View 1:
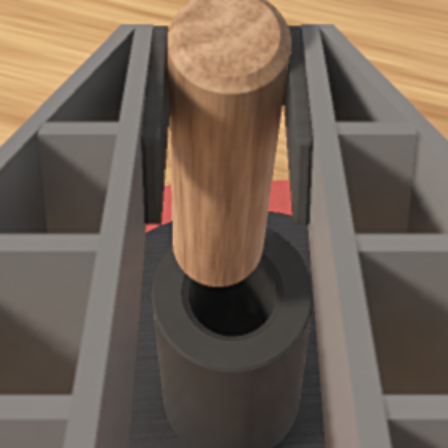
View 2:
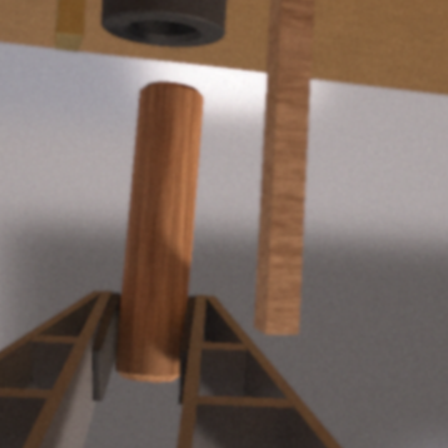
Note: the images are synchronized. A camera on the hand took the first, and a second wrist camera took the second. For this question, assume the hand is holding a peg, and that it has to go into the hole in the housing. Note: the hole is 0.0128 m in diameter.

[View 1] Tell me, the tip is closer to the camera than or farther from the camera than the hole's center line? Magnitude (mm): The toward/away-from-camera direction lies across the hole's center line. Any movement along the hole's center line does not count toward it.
1.8 mm farther
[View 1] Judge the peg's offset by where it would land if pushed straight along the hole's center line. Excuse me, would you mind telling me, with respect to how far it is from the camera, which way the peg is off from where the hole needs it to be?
Too far from the camera
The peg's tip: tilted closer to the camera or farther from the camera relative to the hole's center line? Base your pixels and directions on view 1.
Farther
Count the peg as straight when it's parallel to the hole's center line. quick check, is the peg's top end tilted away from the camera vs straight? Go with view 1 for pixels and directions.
no
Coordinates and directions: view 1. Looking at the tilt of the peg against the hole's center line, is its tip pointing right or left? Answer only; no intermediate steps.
Left
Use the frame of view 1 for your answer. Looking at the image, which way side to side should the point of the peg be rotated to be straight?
Right
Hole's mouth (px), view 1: [232, 290]
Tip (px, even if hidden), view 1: [217, 245]
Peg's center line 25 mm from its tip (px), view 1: [222, 165]
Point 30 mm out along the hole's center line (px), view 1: [233, 184]
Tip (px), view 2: [172, 88]
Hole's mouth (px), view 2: [163, 31]
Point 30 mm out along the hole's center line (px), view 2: [156, 190]
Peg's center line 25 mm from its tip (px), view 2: [161, 217]
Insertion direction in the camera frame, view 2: [0.05, -1.00, 0.00]
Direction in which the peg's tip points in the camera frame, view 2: [0.07, -0.99, 0.09]
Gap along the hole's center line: 10.3 mm
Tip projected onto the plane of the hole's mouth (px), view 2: [175, 35]
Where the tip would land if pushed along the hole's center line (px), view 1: [218, 279]
